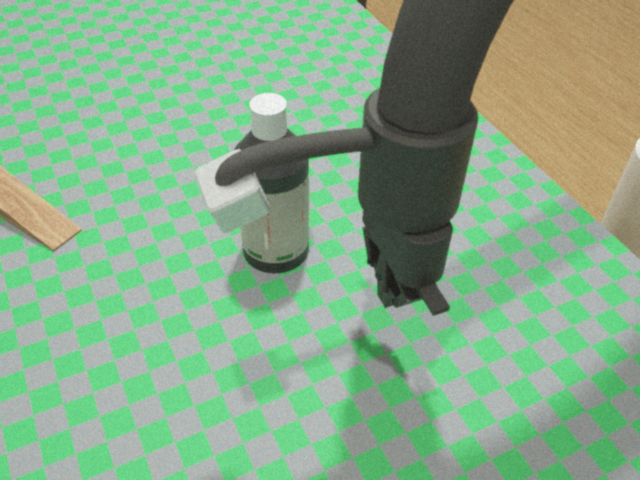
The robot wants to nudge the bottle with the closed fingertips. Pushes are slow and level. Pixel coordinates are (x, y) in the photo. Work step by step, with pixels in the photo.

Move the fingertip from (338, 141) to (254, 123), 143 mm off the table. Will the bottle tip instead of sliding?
Center of mass: (273, 196)
The push is 143 mm up, and the edge of the base is 31 mm past the center of mass.
Tipping takes table friction over about 0.2, and most tables have more.
Answer: Yes
